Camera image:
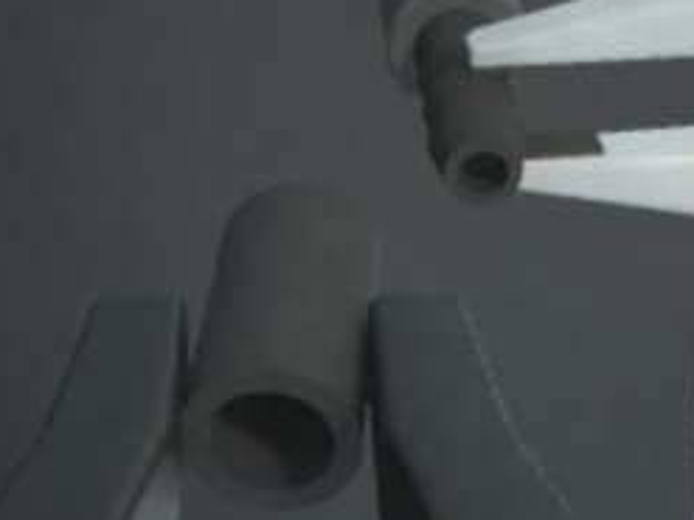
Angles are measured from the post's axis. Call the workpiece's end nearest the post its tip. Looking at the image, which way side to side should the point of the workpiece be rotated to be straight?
Left

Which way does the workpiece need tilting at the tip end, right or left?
Left

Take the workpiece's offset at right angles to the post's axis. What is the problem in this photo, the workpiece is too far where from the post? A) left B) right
A

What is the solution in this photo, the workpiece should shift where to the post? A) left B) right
B
